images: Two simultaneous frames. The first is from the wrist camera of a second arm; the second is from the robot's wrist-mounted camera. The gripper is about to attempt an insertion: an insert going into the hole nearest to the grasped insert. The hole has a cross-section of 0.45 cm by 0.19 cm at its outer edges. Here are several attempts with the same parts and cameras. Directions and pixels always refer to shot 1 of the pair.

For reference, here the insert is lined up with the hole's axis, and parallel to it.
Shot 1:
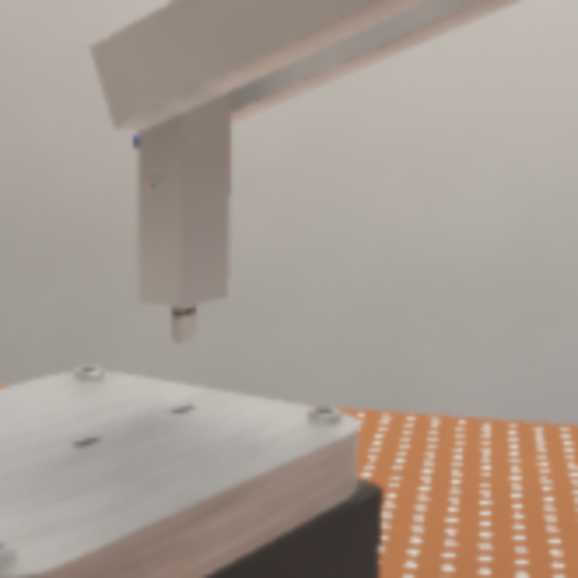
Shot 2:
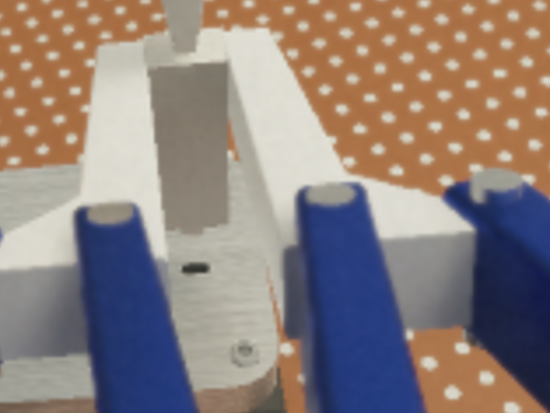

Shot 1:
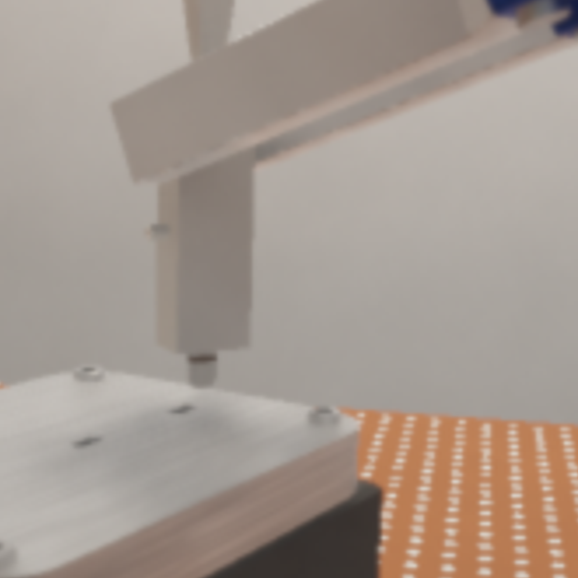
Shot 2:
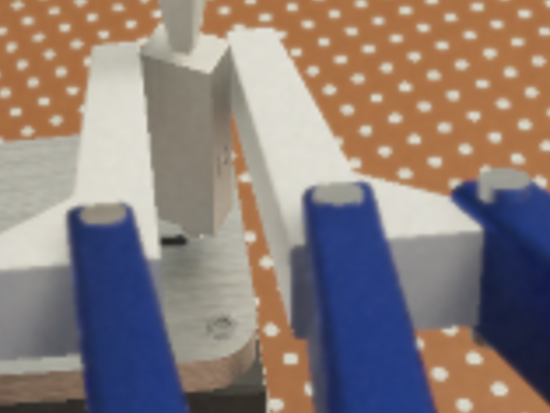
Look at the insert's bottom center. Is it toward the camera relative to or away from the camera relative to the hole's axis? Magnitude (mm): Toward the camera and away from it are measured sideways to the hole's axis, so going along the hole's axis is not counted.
away, 2.2 mm
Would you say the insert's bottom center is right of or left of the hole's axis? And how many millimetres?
right, 2.6 mm
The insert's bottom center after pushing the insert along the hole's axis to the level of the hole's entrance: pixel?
(201, 405)
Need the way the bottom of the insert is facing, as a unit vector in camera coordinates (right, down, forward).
[-0.02, 0.98, 0.20]

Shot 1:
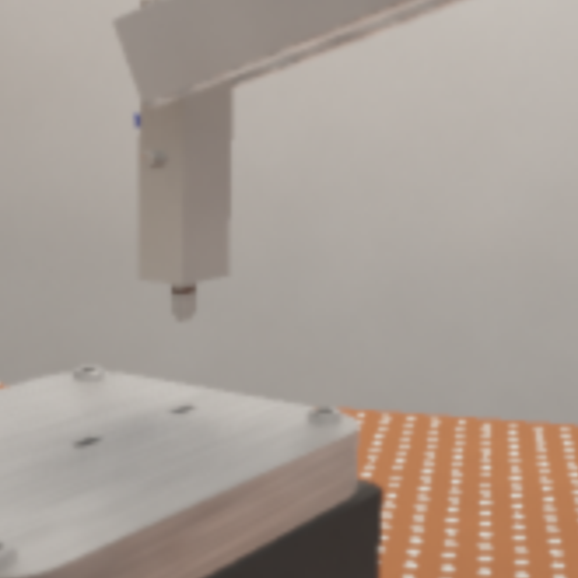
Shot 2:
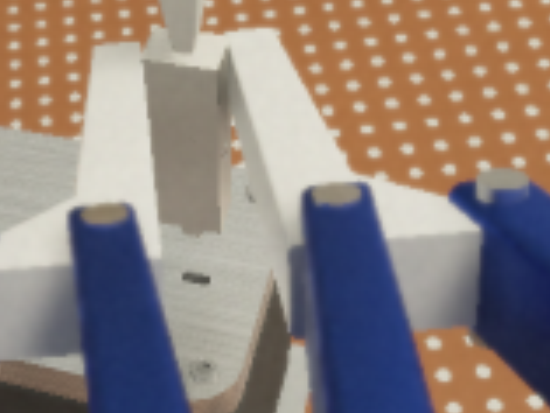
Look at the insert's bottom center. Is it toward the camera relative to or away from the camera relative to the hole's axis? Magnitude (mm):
toward, 0.1 mm
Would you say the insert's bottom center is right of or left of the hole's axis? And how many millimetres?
0.0 mm
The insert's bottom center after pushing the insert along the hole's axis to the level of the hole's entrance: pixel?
(182, 409)
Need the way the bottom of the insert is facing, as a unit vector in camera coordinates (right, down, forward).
[-0.02, 0.98, 0.20]
